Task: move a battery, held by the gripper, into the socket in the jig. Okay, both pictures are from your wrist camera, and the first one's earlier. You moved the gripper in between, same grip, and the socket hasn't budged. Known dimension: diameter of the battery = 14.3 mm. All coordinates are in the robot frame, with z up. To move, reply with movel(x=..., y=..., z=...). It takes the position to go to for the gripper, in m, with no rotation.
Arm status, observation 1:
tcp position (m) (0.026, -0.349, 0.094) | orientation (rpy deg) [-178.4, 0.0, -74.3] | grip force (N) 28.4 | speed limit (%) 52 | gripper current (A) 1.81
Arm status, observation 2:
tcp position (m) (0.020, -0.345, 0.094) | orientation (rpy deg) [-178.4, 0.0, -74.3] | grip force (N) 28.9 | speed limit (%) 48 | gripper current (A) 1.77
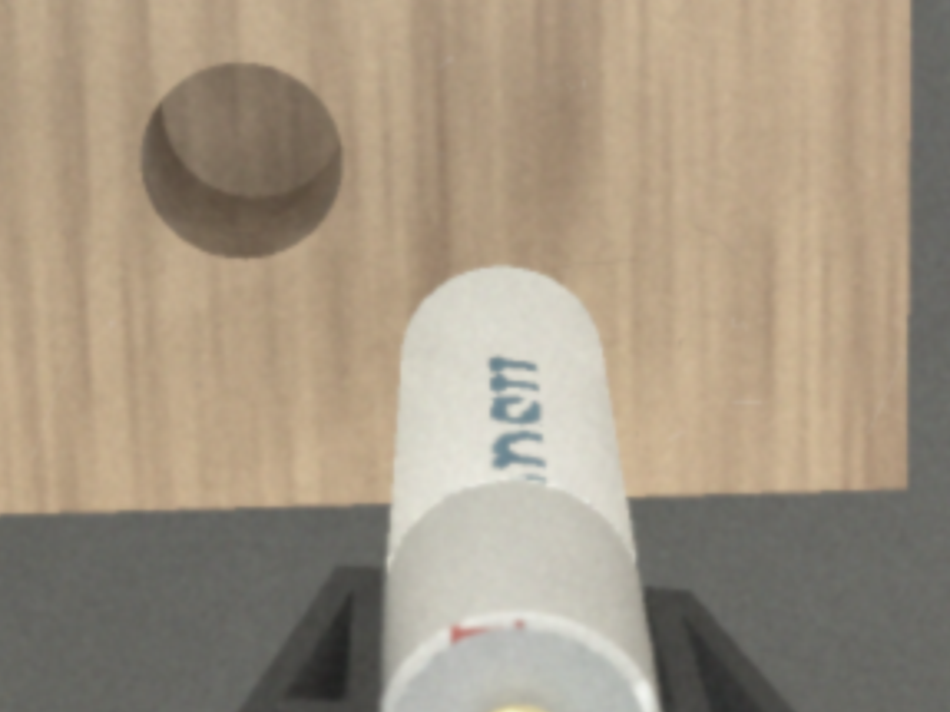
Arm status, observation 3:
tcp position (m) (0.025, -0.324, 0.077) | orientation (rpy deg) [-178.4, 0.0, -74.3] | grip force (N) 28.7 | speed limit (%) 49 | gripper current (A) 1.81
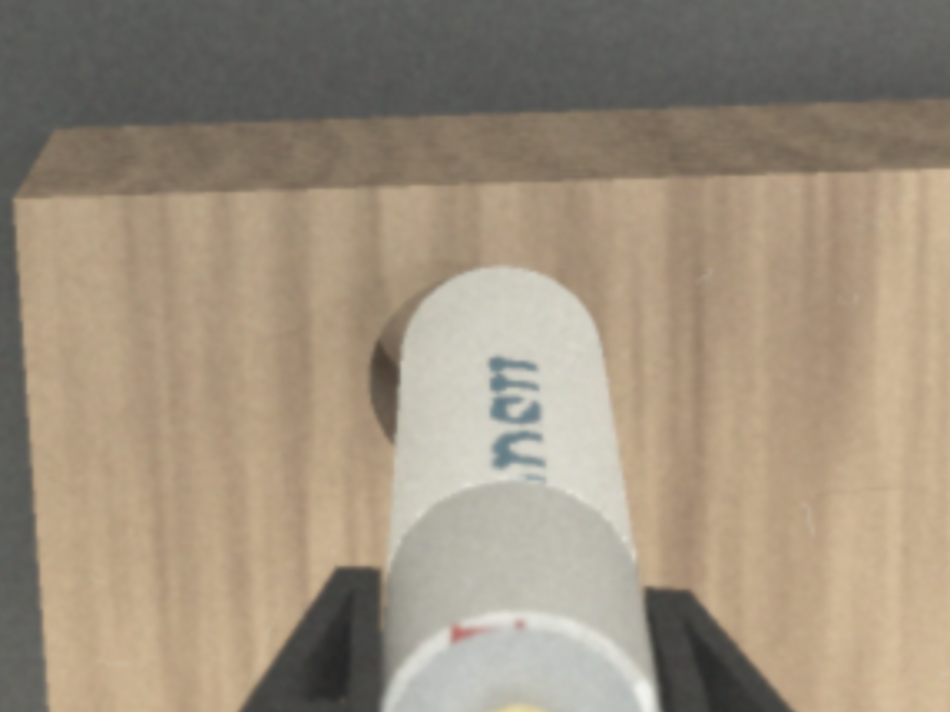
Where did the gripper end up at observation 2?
(0.020, -0.345, 0.094)
